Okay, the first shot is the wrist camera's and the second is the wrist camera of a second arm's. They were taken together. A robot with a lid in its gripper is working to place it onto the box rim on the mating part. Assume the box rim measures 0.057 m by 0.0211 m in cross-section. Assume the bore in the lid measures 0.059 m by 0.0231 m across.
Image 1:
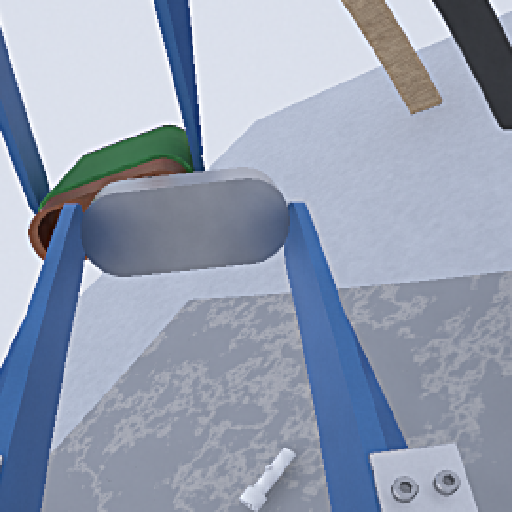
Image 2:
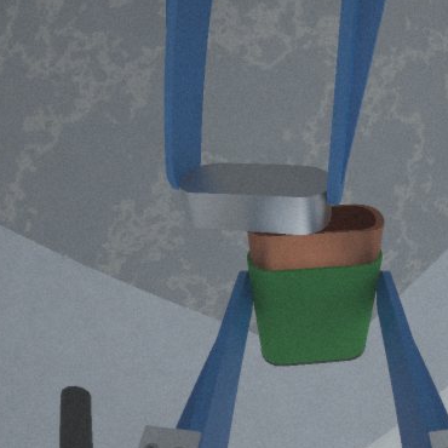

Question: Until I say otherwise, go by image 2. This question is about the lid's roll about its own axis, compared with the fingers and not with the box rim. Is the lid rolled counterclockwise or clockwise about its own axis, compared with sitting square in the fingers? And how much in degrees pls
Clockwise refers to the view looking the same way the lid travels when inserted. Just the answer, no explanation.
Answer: counterclockwise, 6°

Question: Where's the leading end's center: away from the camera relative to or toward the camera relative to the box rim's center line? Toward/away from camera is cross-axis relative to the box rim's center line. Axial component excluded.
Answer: away

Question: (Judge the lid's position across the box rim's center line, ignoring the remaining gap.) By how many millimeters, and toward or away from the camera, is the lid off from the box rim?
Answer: 5.4 mm away from the camera.

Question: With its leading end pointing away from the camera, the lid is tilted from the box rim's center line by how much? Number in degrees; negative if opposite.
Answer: 1

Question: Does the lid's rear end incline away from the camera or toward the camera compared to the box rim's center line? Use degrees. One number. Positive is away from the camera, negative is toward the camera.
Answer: -1

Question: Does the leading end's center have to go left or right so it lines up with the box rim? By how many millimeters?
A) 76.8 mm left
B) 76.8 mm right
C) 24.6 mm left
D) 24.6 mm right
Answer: D

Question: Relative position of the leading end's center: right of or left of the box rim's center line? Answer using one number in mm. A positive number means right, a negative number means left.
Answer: -24.6

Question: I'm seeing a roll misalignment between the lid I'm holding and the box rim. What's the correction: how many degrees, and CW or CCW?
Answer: 13° CCW

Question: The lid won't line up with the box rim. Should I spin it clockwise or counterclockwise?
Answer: Spin it 13° counterclockwise.
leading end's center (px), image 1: (185, 213)
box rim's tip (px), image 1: (108, 220)
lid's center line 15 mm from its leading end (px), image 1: (184, 227)
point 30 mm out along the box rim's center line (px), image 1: (93, 253)
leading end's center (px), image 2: (256, 213)
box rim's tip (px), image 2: (316, 218)
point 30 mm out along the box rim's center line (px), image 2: (317, 150)
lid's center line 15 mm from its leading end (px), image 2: (253, 182)
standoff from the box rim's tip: 0.5 mm
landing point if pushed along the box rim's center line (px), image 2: (256, 214)
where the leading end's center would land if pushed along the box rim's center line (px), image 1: (185, 212)
